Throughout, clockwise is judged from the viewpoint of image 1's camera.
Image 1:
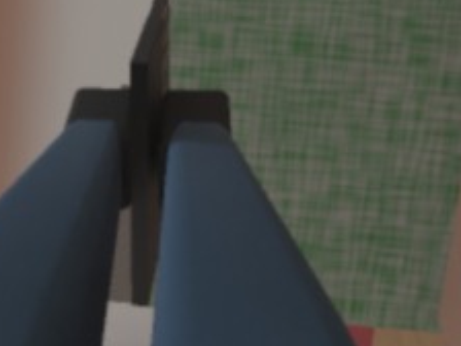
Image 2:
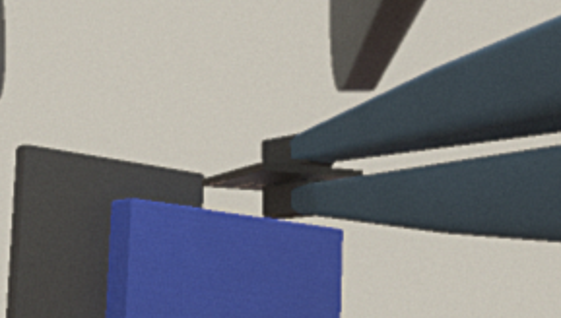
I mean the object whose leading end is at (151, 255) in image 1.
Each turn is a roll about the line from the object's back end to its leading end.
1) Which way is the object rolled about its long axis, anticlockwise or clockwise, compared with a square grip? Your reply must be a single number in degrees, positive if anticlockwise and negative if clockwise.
-4
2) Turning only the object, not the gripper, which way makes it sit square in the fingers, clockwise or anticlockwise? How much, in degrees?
4° anticlockwise
